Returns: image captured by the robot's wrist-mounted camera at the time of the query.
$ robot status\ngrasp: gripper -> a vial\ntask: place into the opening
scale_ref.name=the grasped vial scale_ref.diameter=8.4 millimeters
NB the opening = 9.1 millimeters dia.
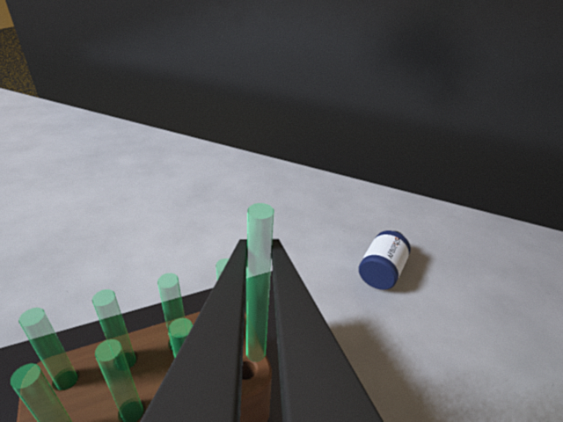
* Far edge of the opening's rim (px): (245, 359)
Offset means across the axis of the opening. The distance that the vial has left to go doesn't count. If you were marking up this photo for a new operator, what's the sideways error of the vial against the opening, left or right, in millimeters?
Right, 4.5 mm
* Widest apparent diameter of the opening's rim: 20 px
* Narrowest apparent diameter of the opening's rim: 19 px
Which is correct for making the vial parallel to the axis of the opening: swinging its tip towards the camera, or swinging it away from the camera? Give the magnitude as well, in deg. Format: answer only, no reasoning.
0°
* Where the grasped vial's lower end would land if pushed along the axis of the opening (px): (255, 367)
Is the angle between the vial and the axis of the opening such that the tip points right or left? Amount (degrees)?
Left, 1°
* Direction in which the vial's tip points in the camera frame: [-0.05, 0.80, 0.59]
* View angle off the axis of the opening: 31°
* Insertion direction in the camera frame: [-0.03, 0.80, 0.59]
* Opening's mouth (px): (245, 369)
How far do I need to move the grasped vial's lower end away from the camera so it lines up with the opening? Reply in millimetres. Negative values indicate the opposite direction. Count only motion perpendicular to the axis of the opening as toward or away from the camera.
-0.4
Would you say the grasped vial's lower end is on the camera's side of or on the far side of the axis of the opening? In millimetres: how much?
Far side, 0.4 mm
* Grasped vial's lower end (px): (255, 354)
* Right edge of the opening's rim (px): (255, 368)
